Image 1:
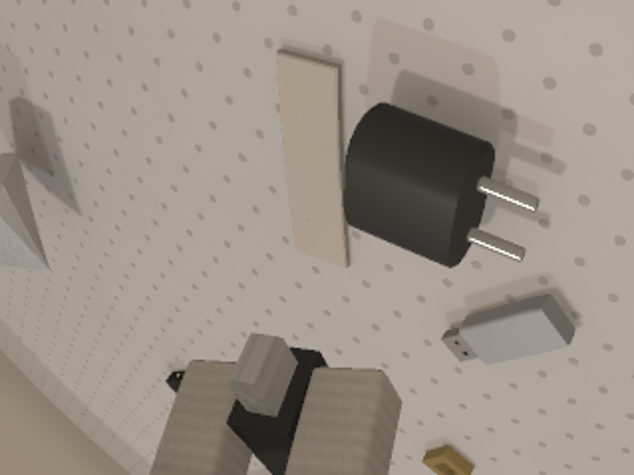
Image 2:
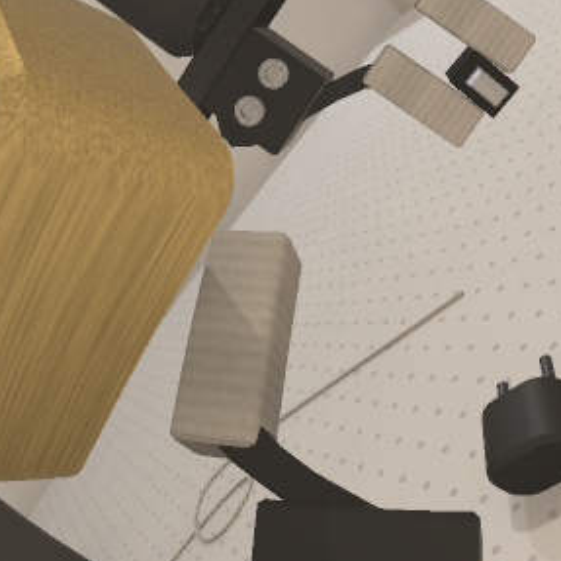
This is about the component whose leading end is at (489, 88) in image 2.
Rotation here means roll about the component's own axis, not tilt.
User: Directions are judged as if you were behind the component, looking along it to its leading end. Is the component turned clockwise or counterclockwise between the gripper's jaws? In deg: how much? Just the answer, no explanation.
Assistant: Counterclockwise, 4°
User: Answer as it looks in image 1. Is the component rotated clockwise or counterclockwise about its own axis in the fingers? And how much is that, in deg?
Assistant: Clockwise, 4°
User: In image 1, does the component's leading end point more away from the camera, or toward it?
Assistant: Toward
